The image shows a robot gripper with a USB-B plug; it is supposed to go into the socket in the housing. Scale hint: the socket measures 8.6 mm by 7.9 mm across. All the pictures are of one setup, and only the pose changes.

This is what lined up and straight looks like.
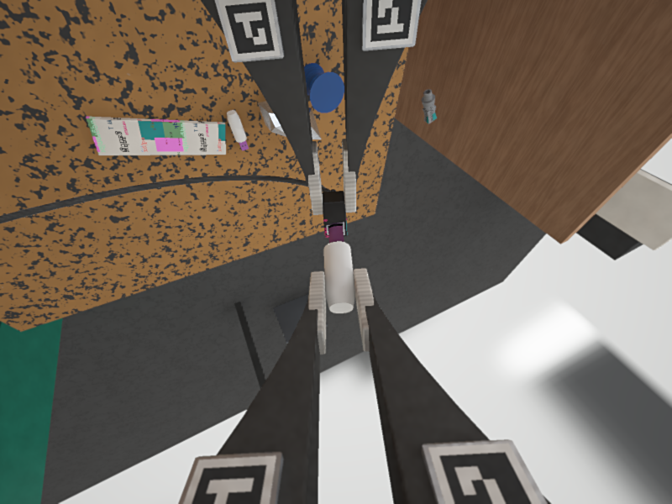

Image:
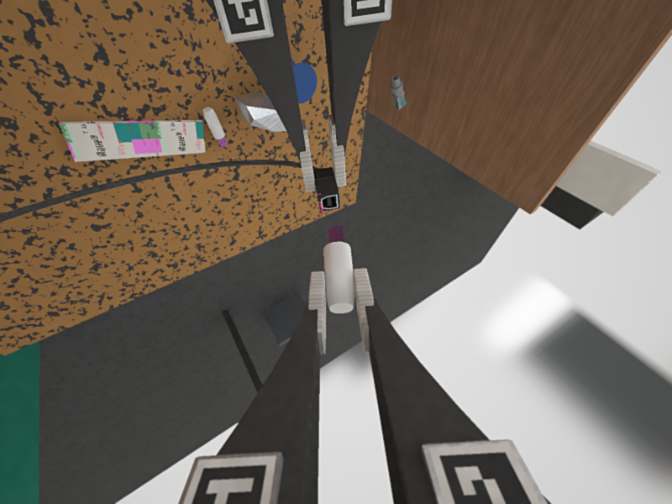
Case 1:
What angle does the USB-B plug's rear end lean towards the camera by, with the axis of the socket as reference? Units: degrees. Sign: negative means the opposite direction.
1
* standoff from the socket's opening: 20 mm

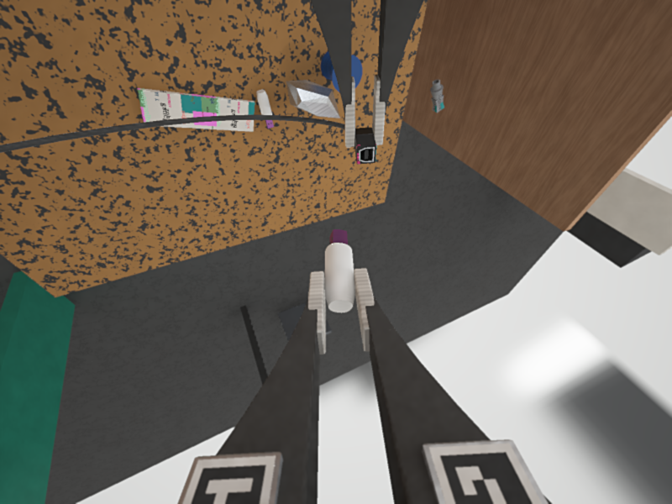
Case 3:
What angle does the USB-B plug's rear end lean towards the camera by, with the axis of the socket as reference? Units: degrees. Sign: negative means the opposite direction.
3
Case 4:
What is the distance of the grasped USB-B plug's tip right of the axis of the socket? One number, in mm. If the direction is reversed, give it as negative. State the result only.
-22
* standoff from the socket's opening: 55 mm

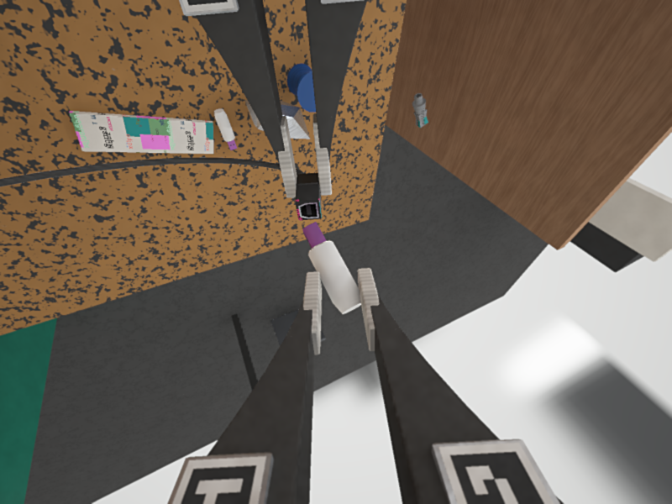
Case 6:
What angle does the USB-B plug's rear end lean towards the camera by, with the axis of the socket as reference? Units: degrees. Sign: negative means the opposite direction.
-17
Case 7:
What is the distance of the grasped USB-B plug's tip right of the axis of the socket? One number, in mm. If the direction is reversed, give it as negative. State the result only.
1
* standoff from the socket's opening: 8 mm

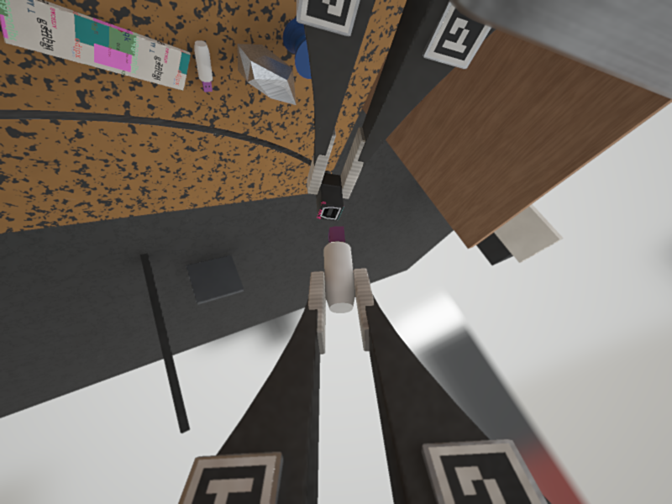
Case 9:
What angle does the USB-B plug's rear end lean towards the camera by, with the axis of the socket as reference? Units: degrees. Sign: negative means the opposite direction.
7
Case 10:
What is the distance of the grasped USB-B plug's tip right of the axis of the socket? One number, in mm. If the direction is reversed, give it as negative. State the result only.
2
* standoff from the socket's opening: 10 mm

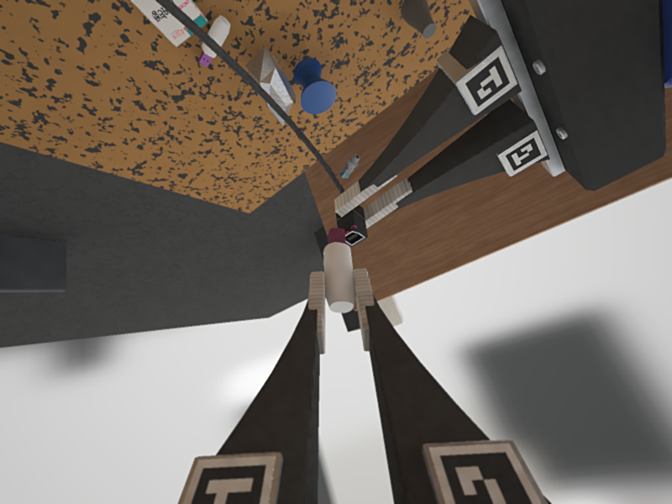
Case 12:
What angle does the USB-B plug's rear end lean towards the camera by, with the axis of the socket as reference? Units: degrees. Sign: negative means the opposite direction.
2
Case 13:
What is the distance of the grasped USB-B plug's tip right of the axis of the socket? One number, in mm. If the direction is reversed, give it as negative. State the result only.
-9
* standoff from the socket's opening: 2 mm

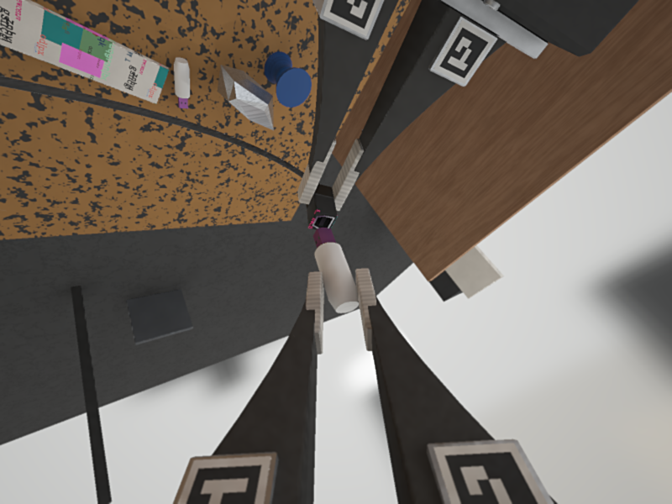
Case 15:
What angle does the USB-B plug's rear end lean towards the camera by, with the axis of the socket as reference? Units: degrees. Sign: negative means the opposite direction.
-1
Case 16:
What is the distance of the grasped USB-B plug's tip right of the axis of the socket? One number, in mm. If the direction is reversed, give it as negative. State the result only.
-2
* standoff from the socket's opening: 4 mm
